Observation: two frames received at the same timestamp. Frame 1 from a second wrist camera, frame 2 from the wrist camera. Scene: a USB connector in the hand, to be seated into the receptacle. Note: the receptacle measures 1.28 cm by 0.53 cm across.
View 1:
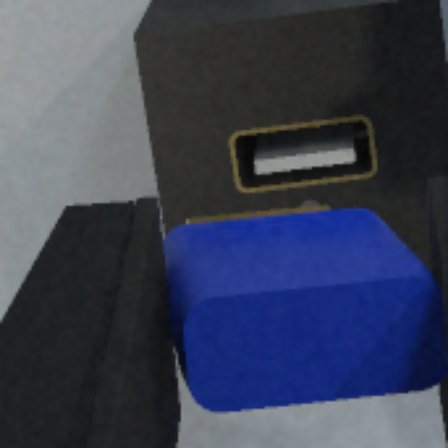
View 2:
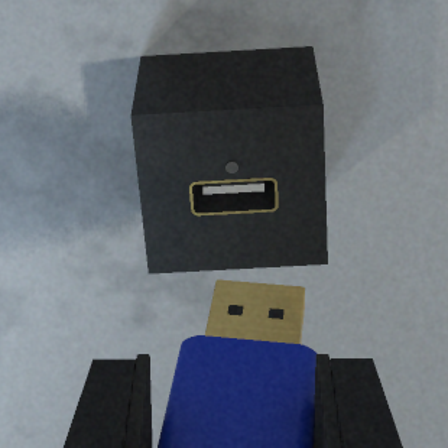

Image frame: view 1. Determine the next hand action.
Swing the USB connector's tail end 7° left and 7° down in the image, pivoting on its tip. Twist it 3° counterclockwise, as seen from its tail end. Move the USB connector 3.3 mm right and 0.7 mm up in the image. Then slide it straight in.
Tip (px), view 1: (259, 237)
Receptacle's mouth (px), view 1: (303, 154)
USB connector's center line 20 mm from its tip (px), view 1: (285, 284)
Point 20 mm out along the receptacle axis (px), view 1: (300, 211)
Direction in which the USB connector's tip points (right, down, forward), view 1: [-0.11, -0.11, 0.99]
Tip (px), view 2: (260, 294)
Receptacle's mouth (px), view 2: (234, 196)
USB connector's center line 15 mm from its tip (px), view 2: (247, 378)
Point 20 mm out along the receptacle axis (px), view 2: (235, 273)
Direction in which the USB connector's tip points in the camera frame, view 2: [0.13, -0.51, 0.85]
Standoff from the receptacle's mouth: 25.5 mm
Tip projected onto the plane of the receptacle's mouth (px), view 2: (255, 194)
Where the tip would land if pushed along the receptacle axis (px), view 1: (268, 161)
